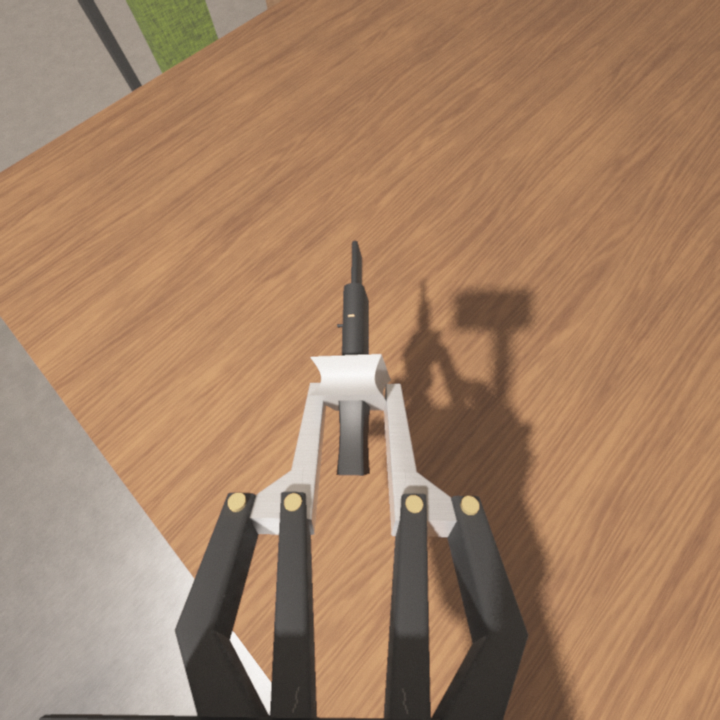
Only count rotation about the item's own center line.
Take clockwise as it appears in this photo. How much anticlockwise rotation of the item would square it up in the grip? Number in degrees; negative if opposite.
-10
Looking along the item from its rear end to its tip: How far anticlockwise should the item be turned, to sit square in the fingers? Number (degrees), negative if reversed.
-10
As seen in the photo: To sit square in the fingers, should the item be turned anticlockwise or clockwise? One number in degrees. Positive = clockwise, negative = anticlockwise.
10
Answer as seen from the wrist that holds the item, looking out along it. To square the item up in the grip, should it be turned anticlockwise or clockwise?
clockwise
